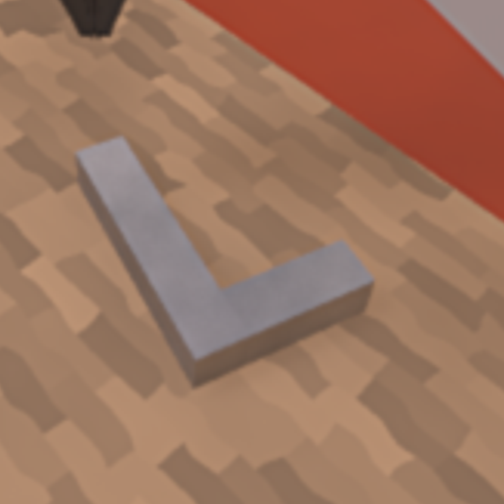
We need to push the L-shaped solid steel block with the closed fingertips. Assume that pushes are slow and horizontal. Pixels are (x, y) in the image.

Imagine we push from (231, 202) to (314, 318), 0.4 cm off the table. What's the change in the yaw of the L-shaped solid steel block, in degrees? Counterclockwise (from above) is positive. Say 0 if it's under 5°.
-24
